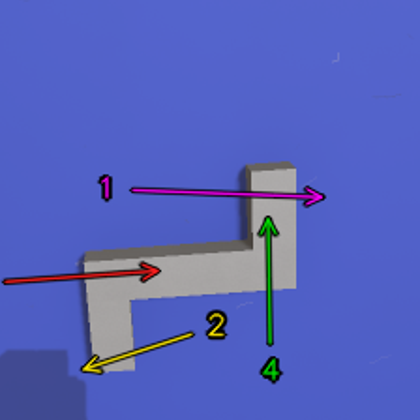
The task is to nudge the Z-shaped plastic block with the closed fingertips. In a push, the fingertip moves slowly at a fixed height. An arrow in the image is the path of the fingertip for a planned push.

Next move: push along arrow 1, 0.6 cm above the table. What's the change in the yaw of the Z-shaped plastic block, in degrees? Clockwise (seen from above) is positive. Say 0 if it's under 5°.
19
